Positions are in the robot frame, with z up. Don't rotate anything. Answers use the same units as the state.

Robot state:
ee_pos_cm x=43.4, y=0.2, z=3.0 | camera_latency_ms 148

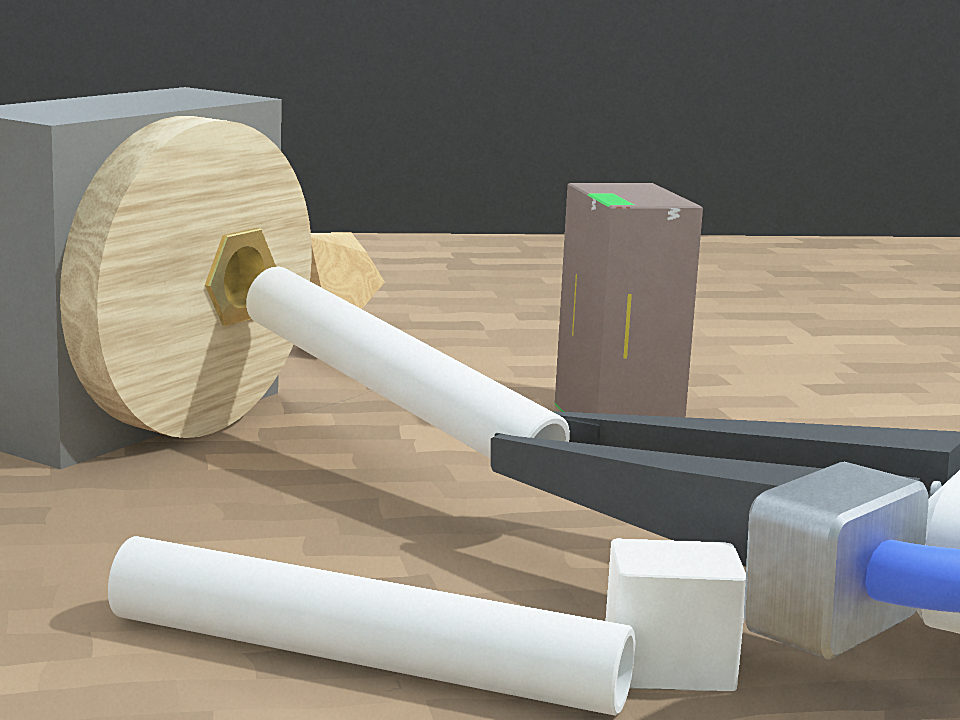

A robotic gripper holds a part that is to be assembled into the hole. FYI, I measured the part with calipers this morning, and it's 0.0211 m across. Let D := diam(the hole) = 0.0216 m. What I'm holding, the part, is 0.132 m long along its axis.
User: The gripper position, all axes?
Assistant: x=43.4, y=0.2, z=3.0
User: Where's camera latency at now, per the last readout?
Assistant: 148 ms
